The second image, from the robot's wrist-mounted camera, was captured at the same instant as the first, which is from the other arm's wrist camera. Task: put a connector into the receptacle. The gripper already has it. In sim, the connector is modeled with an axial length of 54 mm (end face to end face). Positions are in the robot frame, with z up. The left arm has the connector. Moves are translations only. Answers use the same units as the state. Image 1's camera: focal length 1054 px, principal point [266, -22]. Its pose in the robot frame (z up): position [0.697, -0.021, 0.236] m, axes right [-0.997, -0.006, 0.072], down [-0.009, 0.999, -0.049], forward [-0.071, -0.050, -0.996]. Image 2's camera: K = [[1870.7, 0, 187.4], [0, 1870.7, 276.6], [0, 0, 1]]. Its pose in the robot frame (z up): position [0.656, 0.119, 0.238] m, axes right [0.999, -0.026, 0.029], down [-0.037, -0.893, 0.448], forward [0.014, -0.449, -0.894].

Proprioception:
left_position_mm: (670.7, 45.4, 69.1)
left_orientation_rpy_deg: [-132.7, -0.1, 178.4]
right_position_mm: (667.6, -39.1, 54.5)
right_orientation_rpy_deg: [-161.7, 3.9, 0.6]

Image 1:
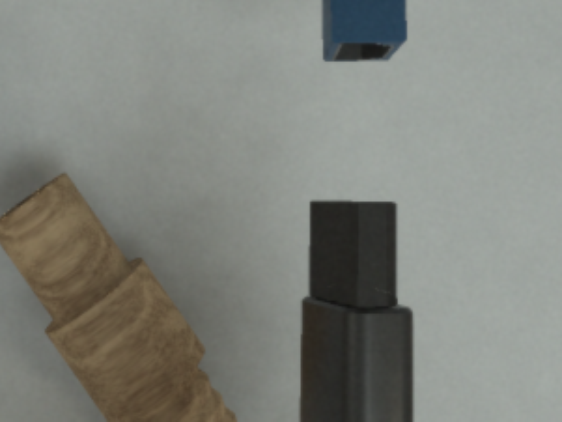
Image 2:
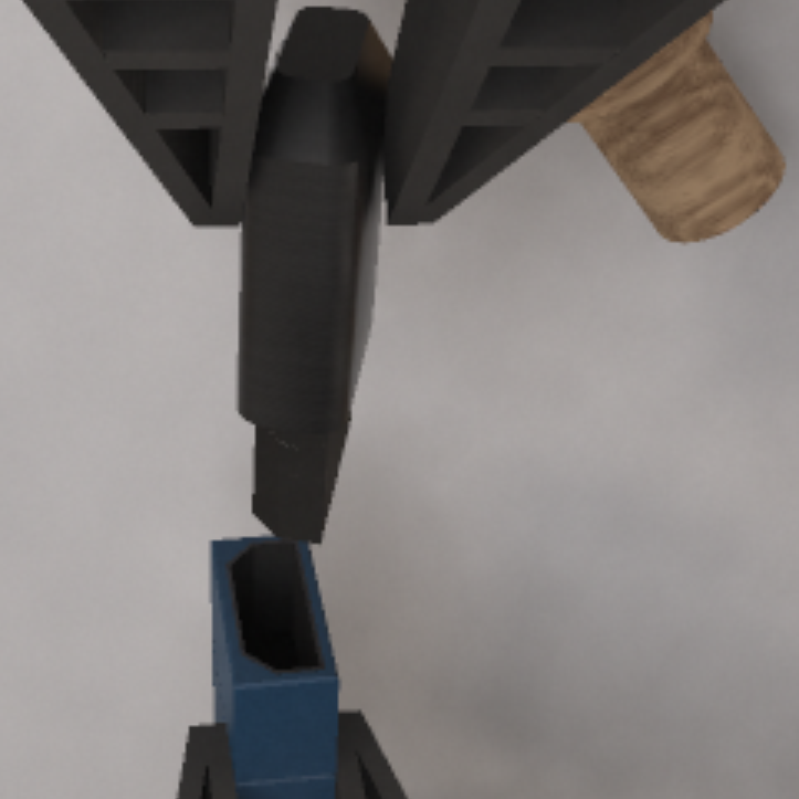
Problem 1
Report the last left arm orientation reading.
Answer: [-132.7, -0.1, 178.4]
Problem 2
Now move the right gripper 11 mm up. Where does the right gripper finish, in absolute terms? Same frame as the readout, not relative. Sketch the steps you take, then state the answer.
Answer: Now at (667.6, -39.1, 54.5)
Move by (0.0, 0.0, 11.0)
x: 667.6 + 0.0 = 667.6
y: -39.1 + 0.0 = -39.1
z: 54.5 + 11.0 = 65.5
=> (667.6, -39.1, 65.5)
